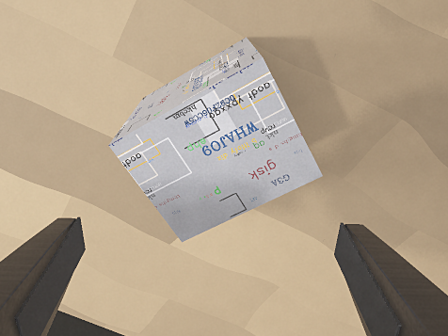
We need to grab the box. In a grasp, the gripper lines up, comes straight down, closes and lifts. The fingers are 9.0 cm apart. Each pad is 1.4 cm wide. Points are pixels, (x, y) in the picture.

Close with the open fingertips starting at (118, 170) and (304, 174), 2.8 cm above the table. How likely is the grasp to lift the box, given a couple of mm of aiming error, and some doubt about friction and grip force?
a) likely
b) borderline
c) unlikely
c
